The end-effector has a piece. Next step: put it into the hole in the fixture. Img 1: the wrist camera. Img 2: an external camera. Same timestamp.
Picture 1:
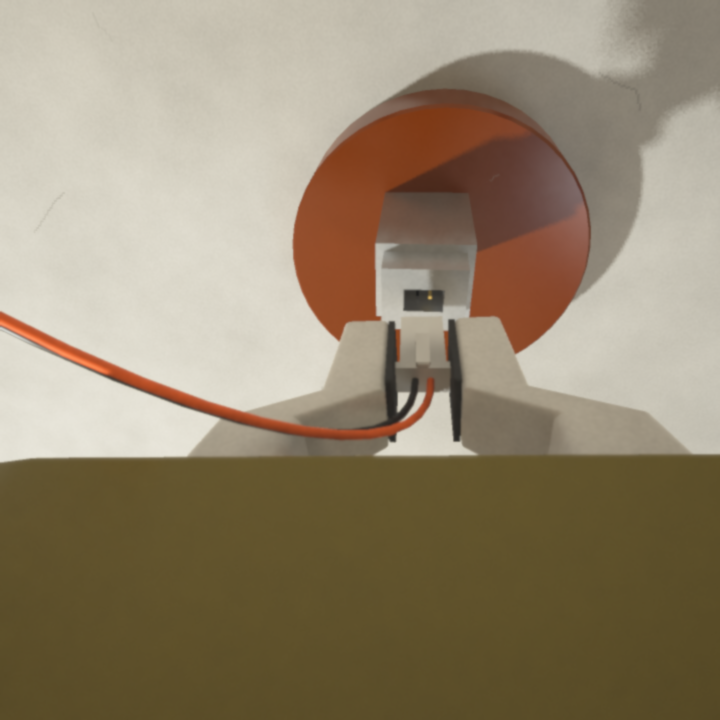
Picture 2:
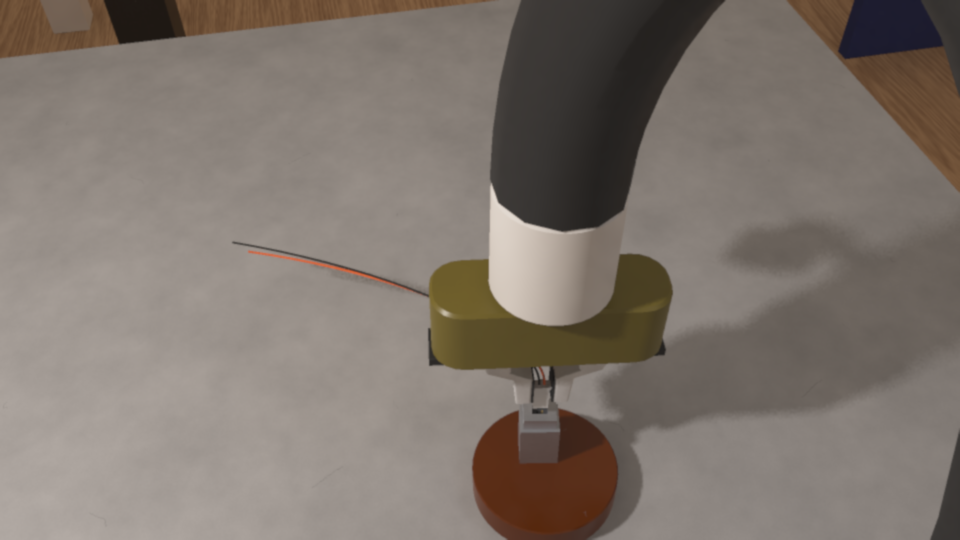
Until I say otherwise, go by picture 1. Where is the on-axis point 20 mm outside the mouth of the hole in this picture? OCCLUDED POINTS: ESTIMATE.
(422, 351)
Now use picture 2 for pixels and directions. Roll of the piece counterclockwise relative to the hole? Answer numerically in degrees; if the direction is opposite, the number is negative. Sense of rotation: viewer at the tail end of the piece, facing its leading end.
2
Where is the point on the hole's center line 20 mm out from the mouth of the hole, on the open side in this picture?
(540, 389)
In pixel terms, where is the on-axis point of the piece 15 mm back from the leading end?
(541, 389)
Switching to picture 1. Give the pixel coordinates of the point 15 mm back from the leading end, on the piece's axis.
(422, 366)
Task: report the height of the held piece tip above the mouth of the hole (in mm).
7.9 mm
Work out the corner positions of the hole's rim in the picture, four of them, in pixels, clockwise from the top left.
(403, 289), (444, 290), (443, 312), (403, 311)
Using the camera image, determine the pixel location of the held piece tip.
(421, 326)
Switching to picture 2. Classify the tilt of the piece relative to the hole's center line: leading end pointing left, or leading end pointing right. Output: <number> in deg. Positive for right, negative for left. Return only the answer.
-1
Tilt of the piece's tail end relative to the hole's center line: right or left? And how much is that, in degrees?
Right, 1°
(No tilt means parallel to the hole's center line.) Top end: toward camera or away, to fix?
toward
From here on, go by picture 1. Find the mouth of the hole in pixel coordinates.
(423, 300)
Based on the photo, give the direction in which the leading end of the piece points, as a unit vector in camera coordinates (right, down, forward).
[0.08, -0.59, 0.81]
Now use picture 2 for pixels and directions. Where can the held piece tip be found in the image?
(539, 404)
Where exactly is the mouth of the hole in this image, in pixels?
(539, 409)
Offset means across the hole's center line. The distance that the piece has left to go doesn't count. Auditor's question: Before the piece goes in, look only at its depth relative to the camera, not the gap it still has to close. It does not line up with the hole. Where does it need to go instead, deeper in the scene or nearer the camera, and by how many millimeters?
Deeper in the scene, 1.9 mm
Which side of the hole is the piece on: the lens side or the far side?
the lens side
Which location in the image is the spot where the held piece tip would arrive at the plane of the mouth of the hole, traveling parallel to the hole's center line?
(539, 412)
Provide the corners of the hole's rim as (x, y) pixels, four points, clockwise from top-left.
(531, 405), (547, 405), (547, 413), (532, 413)
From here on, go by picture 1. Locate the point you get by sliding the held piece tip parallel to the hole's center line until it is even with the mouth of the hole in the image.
(421, 307)
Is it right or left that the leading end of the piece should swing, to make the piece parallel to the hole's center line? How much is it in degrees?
Right, 1°
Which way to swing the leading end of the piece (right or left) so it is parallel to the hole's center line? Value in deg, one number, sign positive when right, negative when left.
1
